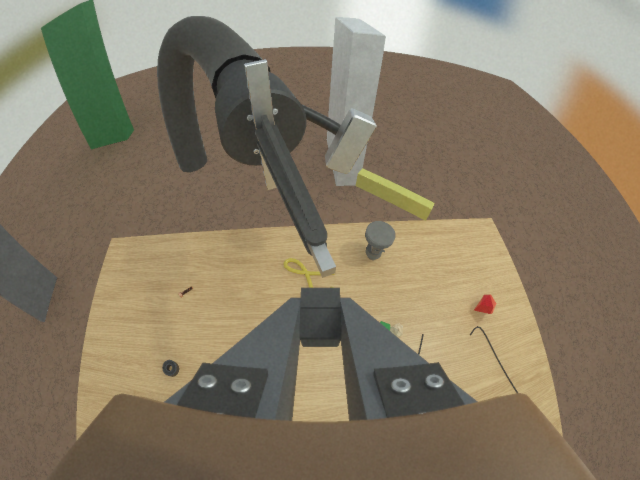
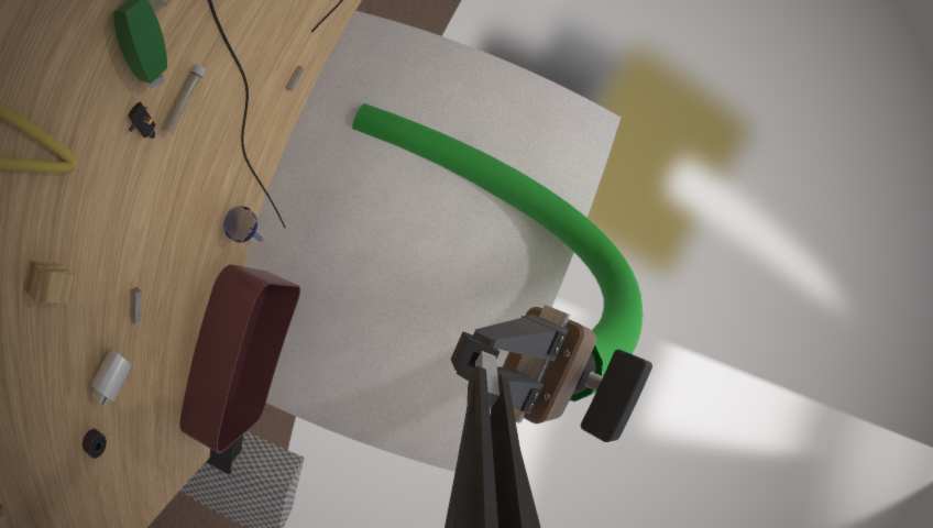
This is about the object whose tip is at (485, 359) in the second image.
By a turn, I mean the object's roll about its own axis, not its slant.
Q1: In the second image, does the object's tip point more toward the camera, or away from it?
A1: away
